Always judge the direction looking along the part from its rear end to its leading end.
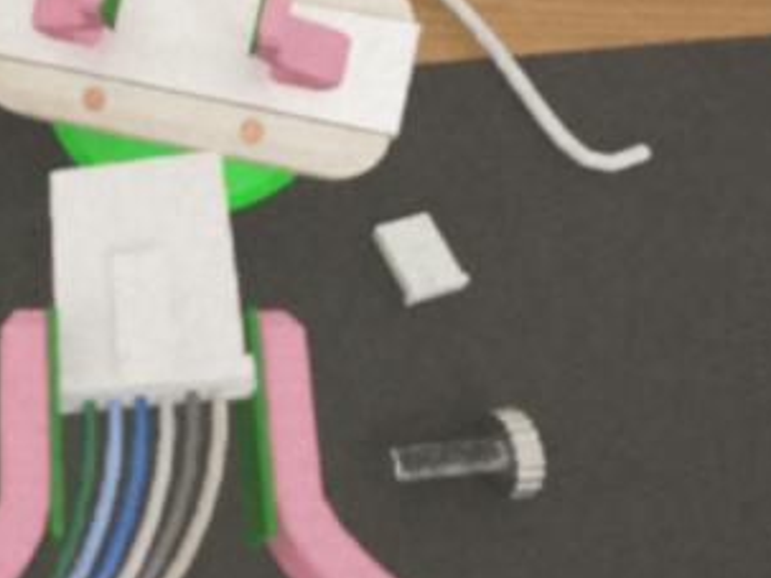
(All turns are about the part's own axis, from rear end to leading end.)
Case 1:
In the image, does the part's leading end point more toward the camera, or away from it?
Away
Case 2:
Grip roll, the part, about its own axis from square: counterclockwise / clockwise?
Counterclockwise
